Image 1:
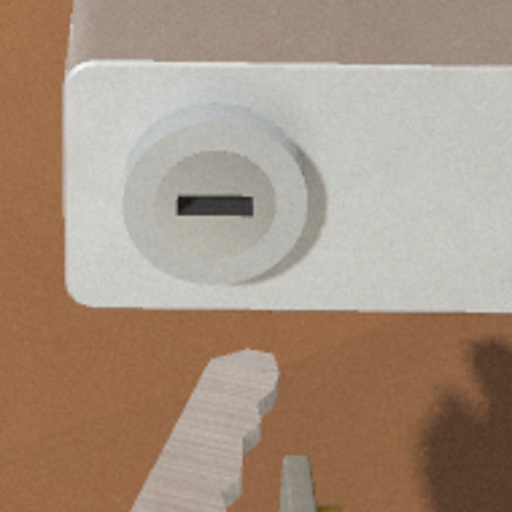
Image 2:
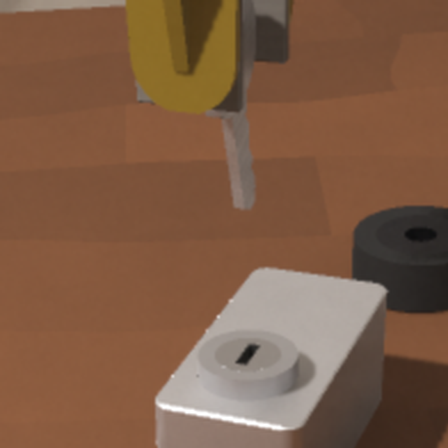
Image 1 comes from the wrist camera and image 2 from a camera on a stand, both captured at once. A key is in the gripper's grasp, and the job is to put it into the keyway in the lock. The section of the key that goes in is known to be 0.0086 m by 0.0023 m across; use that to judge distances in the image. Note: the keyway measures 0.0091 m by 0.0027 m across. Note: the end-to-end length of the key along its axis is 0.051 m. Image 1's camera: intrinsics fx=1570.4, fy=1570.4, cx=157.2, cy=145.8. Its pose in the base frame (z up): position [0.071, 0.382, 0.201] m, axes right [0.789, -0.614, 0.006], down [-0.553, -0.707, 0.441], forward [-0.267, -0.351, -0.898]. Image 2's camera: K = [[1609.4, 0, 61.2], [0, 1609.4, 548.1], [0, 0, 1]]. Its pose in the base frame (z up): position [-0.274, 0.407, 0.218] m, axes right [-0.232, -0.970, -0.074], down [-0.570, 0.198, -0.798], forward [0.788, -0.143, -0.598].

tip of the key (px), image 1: [260, 360]
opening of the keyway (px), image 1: [215, 205]
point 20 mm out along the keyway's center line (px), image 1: [222, 293]
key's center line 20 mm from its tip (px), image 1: [201, 483]
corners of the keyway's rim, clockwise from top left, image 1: [177, 194], [253, 195], [252, 216], [176, 215]
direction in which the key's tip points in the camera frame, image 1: [0.32, -0.43, 0.85]
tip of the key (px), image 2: [247, 204]
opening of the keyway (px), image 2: [247, 354]
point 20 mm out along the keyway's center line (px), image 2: [247, 273]
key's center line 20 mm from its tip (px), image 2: [237, 131]
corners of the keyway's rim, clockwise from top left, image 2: [249, 343], [260, 345], [246, 365], [234, 363]
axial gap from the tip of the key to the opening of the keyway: 34.4 mm
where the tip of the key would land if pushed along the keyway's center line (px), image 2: [248, 347]
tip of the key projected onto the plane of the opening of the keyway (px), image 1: [241, 198]

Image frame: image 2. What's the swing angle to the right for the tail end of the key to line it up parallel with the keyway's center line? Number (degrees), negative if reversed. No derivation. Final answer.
5

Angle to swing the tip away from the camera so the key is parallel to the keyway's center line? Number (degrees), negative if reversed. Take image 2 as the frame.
-18

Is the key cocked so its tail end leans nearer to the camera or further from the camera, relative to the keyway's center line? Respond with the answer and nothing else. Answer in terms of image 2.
nearer

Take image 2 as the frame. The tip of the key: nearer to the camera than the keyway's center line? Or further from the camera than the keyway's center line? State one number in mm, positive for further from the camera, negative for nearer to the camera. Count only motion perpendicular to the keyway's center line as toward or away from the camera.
3.3

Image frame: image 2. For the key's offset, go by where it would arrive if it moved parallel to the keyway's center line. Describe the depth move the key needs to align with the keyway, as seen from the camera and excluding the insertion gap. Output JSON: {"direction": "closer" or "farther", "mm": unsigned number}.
{"direction": "closer", "mm": 3.3}

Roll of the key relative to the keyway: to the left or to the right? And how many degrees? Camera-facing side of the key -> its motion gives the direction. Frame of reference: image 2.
0°

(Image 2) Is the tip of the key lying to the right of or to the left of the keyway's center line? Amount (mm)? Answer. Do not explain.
right, 0.1 mm
